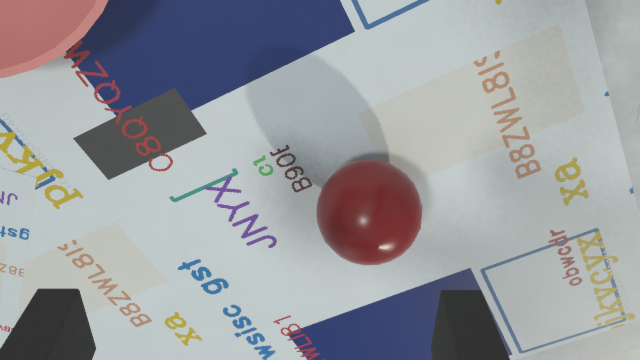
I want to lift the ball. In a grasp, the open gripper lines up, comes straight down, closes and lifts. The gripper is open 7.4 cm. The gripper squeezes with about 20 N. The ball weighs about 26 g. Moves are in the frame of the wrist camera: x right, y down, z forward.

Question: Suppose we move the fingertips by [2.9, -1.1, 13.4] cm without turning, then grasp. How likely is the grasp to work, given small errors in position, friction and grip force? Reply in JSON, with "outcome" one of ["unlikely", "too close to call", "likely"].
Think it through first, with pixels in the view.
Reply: Open fingertips: [273, 222] and [442, 223]
Their height above the table: 1.2 cm
Way in: clear.
The fingers overlap it by 3.1 cm from their tips.
Width at the pads: 4.2 cm
Once gripped, the pads press on it about 20° from head-on.
Weight: about 26 g
Center of mass: [369, 212], 1.3 cm horizontally from the middle of where it's gripped
The pads can hold that.
Answer: {"outcome": "likely"}
